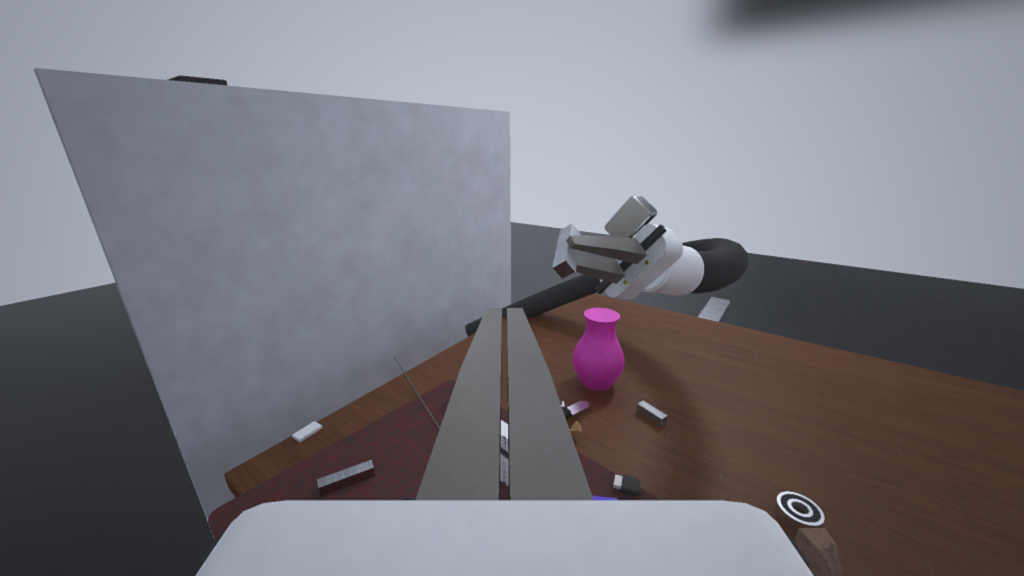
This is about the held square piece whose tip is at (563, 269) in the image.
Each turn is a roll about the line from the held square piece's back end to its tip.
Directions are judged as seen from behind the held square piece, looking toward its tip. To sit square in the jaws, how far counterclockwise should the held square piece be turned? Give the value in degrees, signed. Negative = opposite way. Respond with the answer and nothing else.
-19

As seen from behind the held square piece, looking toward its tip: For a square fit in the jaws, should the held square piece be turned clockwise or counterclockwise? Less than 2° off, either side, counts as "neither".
clockwise

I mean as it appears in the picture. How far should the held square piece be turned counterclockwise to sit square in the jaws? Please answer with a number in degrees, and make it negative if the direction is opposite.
+19

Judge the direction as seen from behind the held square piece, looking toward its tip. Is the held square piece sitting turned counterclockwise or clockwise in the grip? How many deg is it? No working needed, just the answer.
counterclockwise, 19°
